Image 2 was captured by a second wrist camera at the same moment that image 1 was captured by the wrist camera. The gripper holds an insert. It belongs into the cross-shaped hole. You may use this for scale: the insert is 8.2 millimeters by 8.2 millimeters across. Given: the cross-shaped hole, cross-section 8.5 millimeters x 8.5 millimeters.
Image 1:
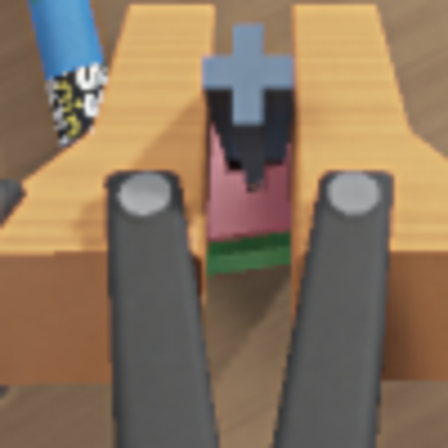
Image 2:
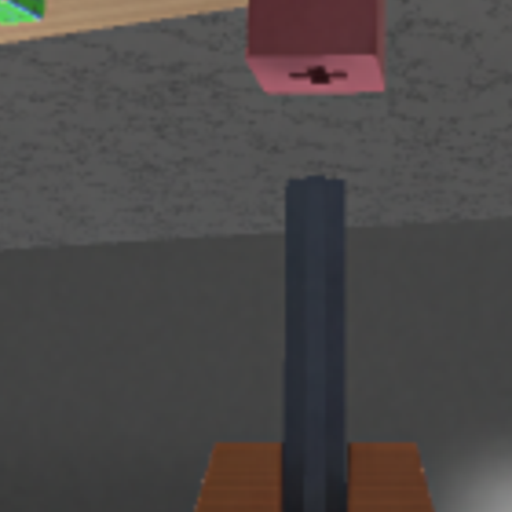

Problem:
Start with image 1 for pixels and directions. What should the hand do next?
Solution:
Turn the insert 7° counterclockwise, as seen from its back end. Then guide it straight in.
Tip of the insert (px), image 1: (255, 148)
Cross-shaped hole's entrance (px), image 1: (254, 158)
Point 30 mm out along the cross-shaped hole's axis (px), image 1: (256, 137)
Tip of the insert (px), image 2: (315, 181)
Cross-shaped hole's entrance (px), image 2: (318, 75)
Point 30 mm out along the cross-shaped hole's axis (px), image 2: (313, 282)
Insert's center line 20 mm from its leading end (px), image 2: (315, 326)
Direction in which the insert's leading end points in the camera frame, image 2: [-0.01, -0.95, 0.31]
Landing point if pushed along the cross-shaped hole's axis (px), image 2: (317, 75)
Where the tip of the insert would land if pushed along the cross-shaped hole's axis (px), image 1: (254, 159)
